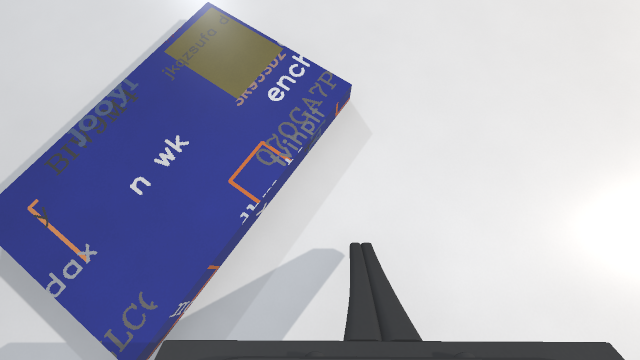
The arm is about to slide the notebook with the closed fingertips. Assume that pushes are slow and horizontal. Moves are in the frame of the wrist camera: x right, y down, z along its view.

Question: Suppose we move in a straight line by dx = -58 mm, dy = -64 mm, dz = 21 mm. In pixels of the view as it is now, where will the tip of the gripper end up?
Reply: (233, 104)

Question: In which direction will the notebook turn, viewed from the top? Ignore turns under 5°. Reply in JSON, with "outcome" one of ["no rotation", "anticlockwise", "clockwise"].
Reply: {"outcome": "anticlockwise"}

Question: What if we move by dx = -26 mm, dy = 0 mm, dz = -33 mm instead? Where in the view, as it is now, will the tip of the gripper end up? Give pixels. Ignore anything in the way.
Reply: (287, 274)

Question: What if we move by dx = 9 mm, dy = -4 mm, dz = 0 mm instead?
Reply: (382, 237)
